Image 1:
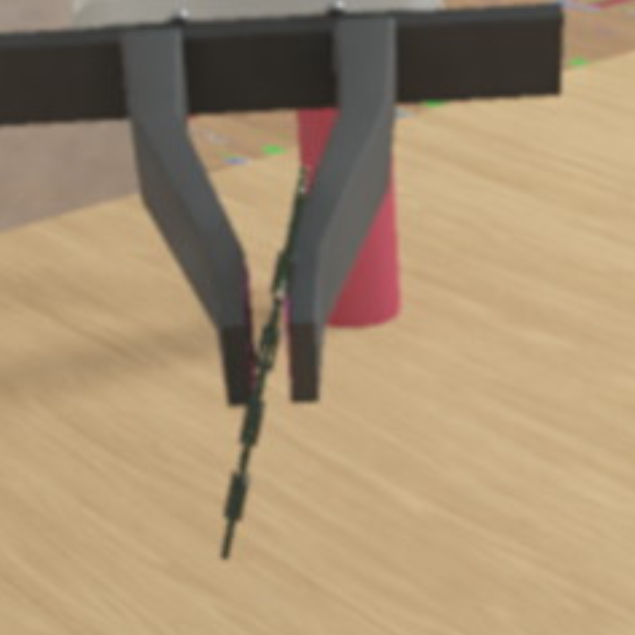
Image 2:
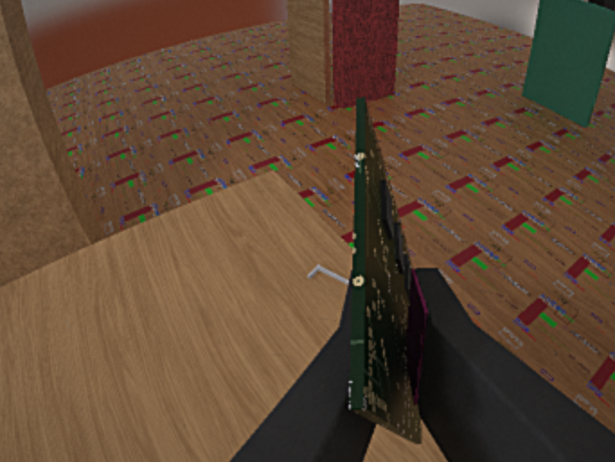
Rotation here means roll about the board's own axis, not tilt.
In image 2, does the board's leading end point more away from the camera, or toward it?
Away
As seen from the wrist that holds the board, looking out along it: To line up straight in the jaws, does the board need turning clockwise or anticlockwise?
Clockwise
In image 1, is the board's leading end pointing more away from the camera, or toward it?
Toward
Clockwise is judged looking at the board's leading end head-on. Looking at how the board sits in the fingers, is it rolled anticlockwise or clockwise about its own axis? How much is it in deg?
15° clockwise
